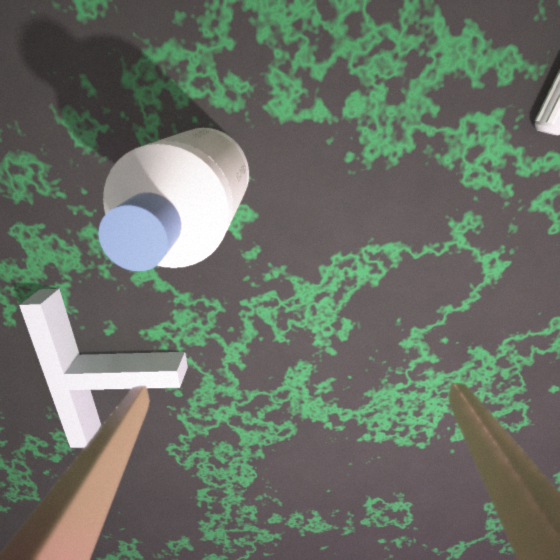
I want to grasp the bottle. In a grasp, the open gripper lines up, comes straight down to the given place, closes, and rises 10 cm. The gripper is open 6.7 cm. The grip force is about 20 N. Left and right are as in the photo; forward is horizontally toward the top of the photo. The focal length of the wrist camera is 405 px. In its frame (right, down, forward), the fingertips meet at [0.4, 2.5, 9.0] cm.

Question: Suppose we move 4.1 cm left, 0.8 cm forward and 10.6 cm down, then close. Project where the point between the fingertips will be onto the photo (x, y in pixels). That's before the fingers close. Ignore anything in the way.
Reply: [204, 221]

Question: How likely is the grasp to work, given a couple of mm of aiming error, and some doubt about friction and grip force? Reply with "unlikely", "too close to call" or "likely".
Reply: unlikely

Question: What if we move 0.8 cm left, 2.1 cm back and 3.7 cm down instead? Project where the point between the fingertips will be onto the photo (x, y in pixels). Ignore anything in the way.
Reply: [270, 367]

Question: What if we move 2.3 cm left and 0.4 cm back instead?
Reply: [193, 405]

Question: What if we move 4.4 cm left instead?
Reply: [100, 389]

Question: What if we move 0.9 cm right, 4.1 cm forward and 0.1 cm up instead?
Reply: [353, 213]
